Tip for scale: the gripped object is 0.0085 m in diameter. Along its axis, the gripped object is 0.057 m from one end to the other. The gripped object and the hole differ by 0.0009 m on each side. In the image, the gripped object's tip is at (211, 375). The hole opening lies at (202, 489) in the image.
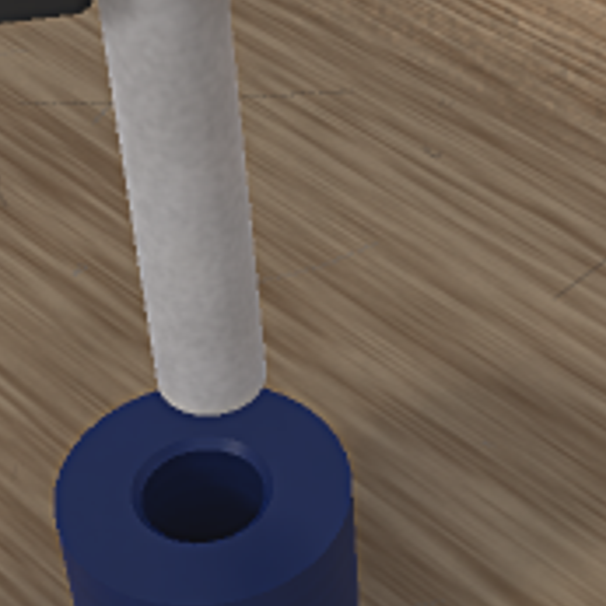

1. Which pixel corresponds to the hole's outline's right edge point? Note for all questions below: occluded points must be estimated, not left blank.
(263, 480)
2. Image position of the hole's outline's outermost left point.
(140, 497)
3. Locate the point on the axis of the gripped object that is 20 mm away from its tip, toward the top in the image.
(186, 176)
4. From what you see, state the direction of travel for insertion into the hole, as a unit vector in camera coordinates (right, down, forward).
[0.10, 0.66, 0.75]
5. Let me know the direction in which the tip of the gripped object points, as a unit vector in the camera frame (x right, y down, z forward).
[0.10, 0.65, 0.75]
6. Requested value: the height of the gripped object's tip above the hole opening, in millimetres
13 mm
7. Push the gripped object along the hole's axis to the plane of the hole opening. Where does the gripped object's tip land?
(225, 486)
